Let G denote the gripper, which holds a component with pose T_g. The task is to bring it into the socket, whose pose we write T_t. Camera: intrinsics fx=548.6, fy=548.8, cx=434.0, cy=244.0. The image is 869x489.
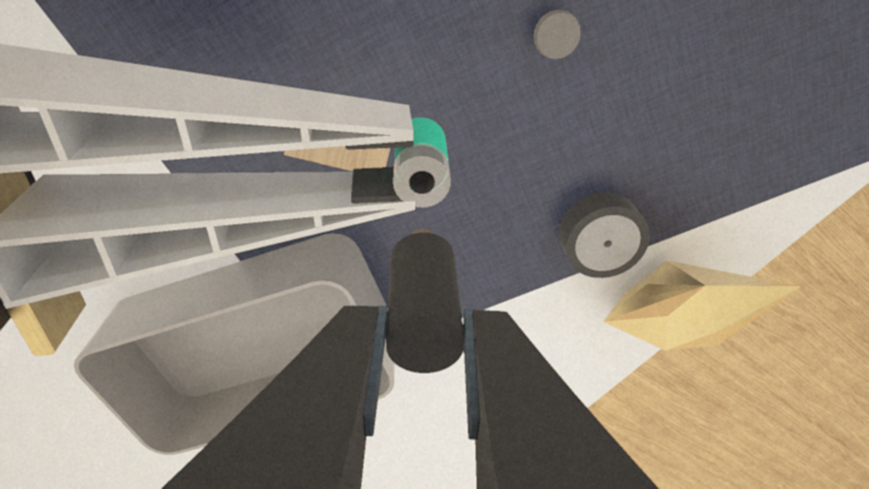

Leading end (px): x=422, y=241
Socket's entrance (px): x=422, y=182
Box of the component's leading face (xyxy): [407, 228, 437, 253]
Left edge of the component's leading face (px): x=407, y=241
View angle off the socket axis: 28°
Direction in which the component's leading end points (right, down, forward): [-0.04, -0.56, 0.83]
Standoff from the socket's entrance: 26.7 mm
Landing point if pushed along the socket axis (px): x=420, y=176
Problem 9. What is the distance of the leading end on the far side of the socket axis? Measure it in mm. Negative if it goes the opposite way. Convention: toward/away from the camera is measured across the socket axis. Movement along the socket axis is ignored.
-1.5
